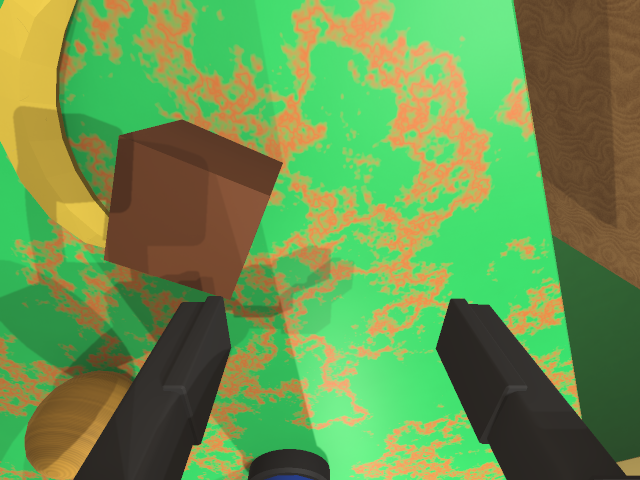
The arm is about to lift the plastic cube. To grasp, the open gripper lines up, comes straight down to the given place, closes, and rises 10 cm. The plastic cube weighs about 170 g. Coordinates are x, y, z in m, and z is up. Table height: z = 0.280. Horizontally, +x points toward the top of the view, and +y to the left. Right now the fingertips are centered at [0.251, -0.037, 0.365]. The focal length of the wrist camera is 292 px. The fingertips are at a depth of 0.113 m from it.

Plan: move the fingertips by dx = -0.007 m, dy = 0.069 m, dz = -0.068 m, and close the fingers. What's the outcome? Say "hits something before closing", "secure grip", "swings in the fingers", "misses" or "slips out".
slips out

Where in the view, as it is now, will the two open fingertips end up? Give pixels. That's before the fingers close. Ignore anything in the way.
[143, 252] and [282, 253]
